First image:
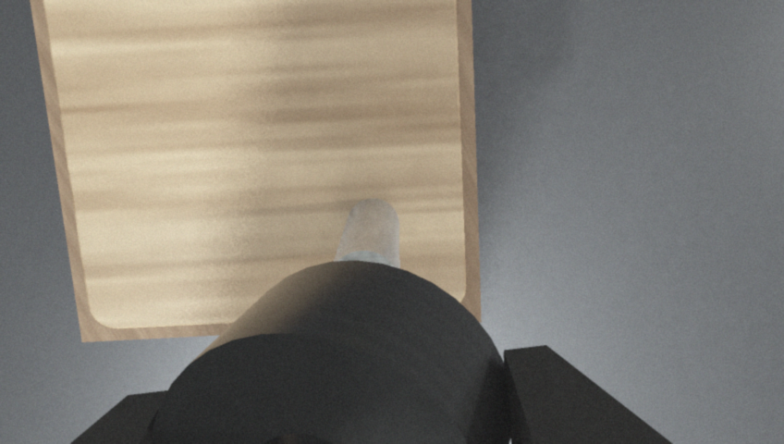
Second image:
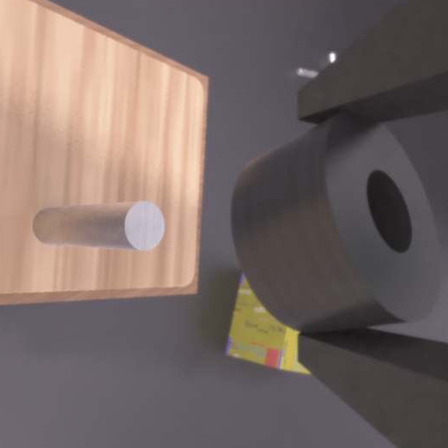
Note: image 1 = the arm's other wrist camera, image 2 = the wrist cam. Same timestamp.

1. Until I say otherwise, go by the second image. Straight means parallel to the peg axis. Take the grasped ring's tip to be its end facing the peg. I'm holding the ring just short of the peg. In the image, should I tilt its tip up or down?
Up

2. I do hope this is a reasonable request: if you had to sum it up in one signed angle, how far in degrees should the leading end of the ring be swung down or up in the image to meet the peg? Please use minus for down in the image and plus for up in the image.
+15°

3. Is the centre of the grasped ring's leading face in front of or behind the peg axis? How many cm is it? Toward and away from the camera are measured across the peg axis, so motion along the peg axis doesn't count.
behind, 0.02 cm

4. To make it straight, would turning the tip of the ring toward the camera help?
Yes

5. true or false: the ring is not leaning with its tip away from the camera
false
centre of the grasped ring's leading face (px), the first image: [368, 394]
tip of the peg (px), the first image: [363, 285]
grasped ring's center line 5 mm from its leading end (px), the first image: [355, 417]
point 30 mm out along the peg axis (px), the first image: [354, 346]
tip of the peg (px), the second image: [145, 225]
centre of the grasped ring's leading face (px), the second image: [296, 239]
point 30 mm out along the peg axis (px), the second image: [230, 225]
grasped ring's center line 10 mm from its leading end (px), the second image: [341, 225]
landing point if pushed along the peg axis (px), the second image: [145, 236]
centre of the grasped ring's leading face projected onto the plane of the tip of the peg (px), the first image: [378, 283]
